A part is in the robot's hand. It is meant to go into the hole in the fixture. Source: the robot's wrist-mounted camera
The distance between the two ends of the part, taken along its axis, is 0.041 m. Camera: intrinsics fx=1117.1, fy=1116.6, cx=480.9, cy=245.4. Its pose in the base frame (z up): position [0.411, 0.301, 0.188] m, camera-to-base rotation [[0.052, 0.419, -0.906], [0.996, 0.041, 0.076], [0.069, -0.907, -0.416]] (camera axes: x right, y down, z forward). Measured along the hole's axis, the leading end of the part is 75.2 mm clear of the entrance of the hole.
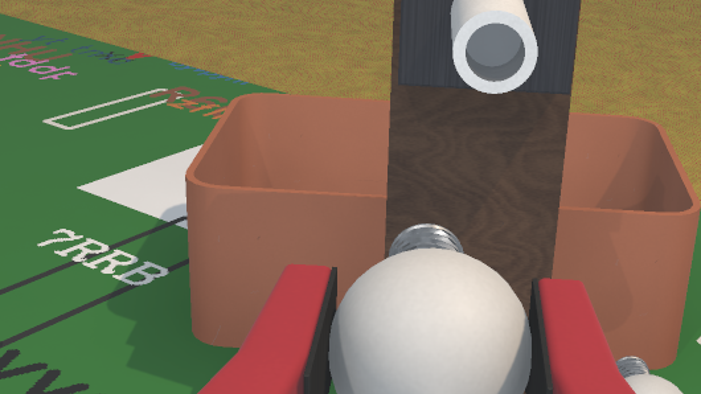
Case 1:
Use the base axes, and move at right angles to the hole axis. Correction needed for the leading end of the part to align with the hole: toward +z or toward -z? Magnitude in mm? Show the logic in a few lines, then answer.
Move to the right ≈ 15.3 mm, along [0.01, 0.99, 0.14]
Move further from the camera ≈ -11.1 mm, along [0.00, 0.14, -0.99]
z: 15.3 × 0.14 + -11.1 × -0.99 = 13.1 mm
Answer: 13.1 mm +z
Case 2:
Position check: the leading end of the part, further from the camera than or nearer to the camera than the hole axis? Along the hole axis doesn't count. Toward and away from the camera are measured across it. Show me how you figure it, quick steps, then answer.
Leading end at (426, 255), hole at (495, 52)
Gap along the axis ≈ 75.2 mm
Pushed straight in, it lands at (428, 108)
Its miss has a component of 50.1 px further from the camera
Scale that way ≈ 4.5 px/mm
Offset = 50.1 / 4.5 = 11.1 mm
Answer: further
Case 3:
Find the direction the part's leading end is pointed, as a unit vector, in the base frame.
[-1.00, -0.02, 0.03]
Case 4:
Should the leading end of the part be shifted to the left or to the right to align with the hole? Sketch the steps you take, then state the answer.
Leading end at (426, 255), hole at (495, 52)
Gap along the axis ≈ 75.2 mm
Pushed straight in, it lands at (428, 108)
Its miss has a component of 71.2 px to the left
Scale that way ≈ 4.64 px/mm
Offset = 71.2 / 4.64 = 15.3 mm
Answer: right
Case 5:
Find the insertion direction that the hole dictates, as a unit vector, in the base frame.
[-1.00, 0.01, 0.00]
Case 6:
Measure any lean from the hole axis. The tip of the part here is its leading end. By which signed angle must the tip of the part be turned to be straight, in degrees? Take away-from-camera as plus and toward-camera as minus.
+2°
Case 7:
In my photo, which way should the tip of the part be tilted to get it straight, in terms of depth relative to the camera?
Away from the camera
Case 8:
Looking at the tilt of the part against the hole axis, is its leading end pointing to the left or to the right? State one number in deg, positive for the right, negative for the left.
-1
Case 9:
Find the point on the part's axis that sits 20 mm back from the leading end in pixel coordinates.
(429, 320)
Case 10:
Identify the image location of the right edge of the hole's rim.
(525, 50)
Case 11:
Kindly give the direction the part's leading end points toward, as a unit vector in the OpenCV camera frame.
[-0.07, -0.45, 0.89]
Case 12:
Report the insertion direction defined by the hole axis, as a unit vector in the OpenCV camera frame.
[-0.04, -0.42, 0.91]
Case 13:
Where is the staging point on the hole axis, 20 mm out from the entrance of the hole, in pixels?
(500, 79)
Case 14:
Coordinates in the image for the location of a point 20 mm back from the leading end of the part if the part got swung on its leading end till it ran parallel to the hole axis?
(425, 316)
